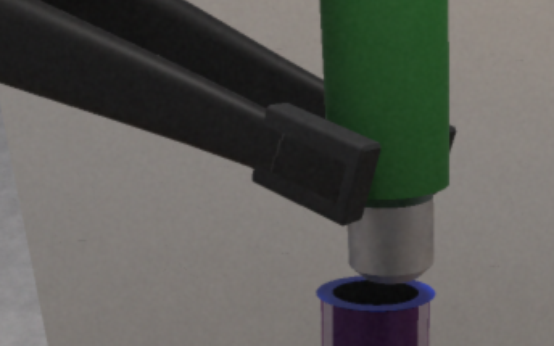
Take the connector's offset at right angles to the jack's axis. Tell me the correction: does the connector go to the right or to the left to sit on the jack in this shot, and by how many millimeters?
To the left, 2 millimeters
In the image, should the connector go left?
Yes
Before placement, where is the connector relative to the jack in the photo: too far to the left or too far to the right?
It's too far to the right.
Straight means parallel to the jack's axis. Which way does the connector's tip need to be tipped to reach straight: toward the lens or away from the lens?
Toward the lens, by 4°.
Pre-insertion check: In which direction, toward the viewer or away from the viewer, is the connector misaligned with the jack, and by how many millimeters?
Toward the viewer, 4 mm
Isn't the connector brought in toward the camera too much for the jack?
Yes
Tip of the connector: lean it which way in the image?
Left
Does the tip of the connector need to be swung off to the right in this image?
No.
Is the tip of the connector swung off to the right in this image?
Yes.
